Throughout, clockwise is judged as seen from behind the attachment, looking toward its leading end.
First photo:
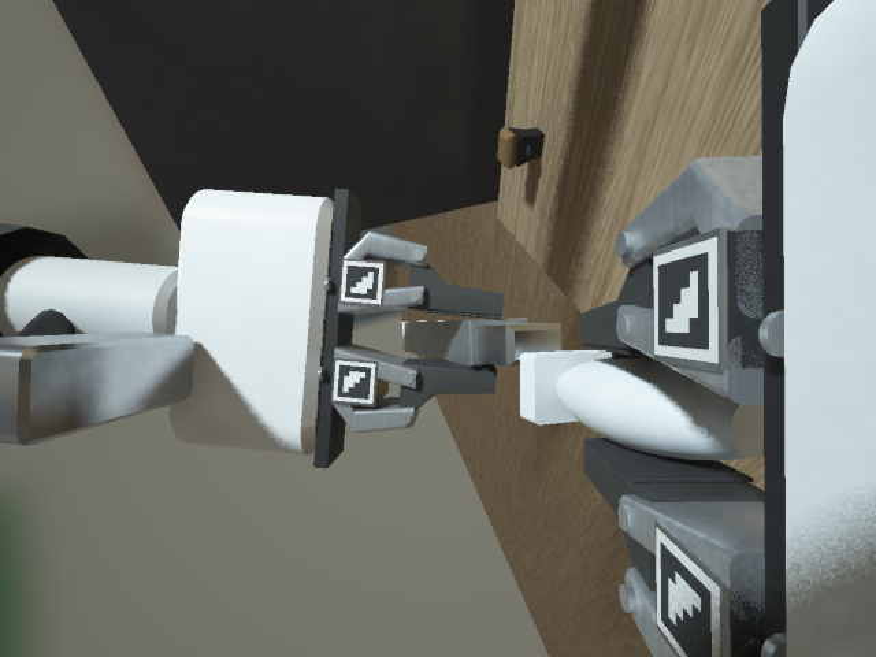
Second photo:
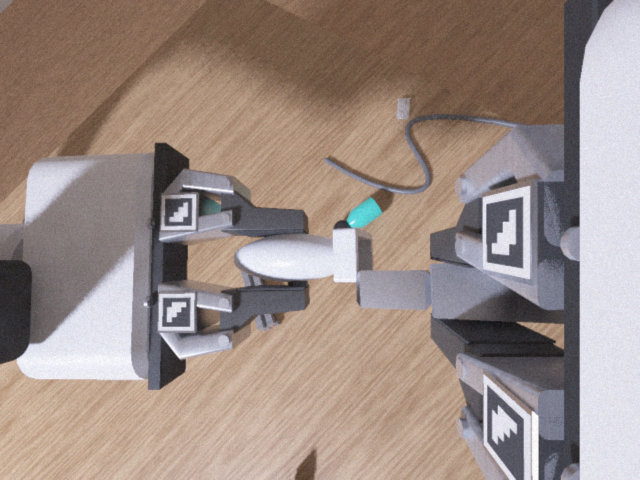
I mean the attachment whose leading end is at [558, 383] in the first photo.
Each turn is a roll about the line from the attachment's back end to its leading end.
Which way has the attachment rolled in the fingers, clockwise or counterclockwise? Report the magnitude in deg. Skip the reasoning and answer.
0 deg
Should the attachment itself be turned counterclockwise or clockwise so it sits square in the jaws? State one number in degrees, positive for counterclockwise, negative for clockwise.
0
